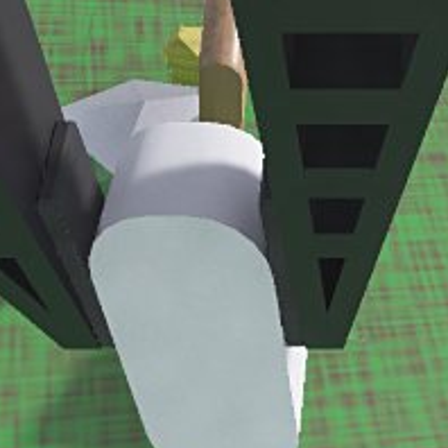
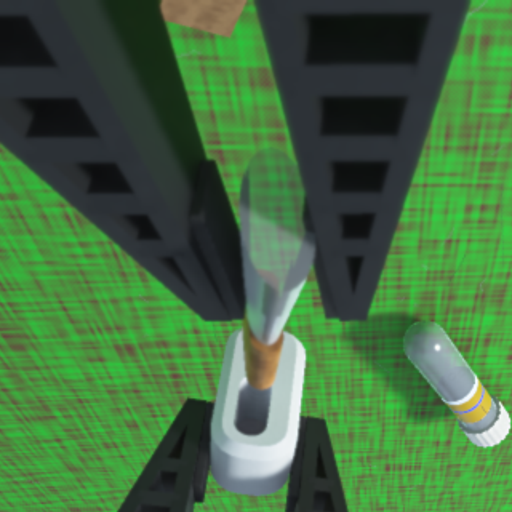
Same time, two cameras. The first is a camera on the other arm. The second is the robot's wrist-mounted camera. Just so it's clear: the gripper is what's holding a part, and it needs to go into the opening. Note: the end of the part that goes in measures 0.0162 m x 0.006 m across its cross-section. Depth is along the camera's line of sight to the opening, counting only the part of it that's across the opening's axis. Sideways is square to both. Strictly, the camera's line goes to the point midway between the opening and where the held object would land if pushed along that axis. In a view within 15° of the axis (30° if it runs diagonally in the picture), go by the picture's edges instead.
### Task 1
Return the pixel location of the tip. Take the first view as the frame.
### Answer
[220, 107]

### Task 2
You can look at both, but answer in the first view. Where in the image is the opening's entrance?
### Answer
[204, 215]

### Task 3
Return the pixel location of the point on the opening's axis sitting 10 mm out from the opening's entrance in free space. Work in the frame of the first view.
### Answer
[214, 167]

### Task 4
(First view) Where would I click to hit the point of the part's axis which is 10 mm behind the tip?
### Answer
[226, 45]

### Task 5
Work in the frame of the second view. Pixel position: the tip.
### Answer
[258, 353]

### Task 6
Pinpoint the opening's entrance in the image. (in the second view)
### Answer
[253, 404]

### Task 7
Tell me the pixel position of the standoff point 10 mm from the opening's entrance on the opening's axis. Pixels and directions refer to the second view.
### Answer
[256, 378]

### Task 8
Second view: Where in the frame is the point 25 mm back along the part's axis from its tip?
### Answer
[266, 300]

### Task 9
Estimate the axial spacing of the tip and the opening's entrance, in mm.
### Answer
20.7

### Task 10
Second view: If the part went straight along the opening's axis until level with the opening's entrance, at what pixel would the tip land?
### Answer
[252, 411]

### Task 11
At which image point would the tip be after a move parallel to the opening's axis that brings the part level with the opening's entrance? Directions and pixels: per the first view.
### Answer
[201, 201]

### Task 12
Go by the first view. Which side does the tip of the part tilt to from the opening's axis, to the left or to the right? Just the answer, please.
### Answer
Right

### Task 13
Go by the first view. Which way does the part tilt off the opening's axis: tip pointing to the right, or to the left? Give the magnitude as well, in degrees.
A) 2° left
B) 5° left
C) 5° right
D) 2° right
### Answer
C

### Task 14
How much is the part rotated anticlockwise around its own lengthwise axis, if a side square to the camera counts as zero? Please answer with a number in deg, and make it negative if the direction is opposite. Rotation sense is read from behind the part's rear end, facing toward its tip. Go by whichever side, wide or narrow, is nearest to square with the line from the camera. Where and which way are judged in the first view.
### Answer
-4

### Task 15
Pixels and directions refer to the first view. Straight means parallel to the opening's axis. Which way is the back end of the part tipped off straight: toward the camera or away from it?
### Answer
The back end is tipped toward the camera.

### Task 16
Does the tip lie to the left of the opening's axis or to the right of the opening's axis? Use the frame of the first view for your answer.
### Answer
Left

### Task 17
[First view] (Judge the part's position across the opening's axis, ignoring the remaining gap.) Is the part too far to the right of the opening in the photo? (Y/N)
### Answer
N

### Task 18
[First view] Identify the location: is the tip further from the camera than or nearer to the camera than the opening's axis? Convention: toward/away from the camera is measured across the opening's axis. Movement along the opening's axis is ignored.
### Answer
Nearer

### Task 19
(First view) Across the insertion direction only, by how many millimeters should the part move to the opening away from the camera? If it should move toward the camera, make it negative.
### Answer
+1.8 mm

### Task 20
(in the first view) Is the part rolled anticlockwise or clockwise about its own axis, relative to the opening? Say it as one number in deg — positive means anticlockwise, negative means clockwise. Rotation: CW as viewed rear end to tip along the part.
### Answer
12

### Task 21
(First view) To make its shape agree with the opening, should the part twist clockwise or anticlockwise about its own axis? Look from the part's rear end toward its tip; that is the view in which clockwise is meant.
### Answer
Clockwise

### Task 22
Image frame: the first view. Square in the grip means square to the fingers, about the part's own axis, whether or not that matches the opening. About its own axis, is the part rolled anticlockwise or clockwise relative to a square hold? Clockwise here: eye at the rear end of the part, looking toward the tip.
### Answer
Anticlockwise
